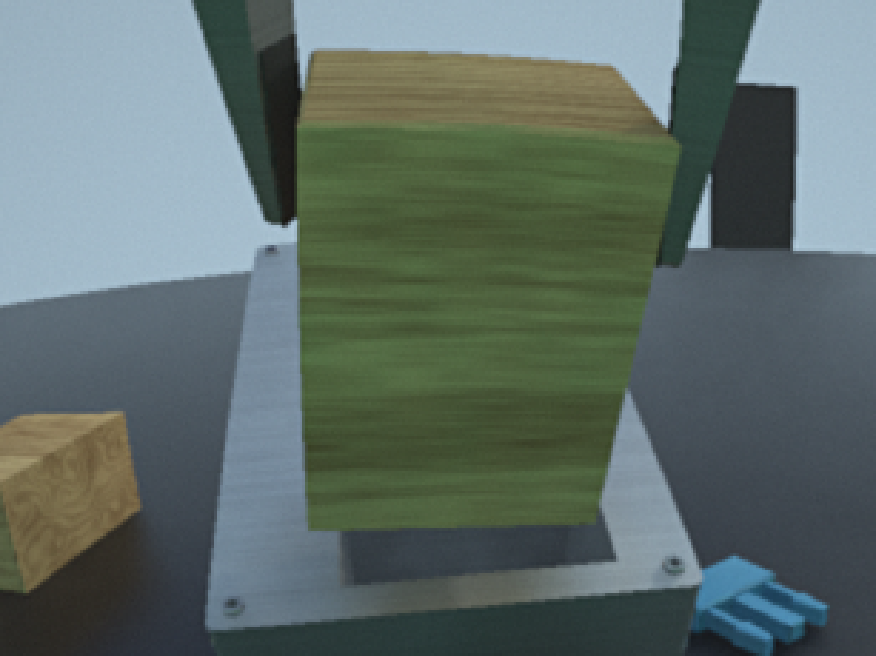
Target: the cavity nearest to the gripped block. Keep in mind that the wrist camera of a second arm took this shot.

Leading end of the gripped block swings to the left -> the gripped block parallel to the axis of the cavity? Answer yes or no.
No

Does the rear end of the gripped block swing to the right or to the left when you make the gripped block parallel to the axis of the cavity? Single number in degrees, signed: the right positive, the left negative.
-4.9

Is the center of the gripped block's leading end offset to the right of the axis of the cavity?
No

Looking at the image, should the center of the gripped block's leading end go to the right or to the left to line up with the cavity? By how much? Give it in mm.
5.0 mm right

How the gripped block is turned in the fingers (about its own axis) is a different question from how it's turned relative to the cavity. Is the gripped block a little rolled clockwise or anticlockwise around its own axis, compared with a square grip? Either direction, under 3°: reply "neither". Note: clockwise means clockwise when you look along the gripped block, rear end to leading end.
Anticlockwise
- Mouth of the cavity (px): [468, 502]
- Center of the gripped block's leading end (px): [443, 460]
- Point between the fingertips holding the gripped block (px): [471, 228]
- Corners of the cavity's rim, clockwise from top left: [336, 451], [577, 432], [618, 561], [338, 587]
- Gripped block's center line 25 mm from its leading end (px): [452, 361]

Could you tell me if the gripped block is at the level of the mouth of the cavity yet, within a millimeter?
No
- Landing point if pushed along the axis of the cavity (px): [445, 505]
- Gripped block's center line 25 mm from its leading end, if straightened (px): [441, 361]
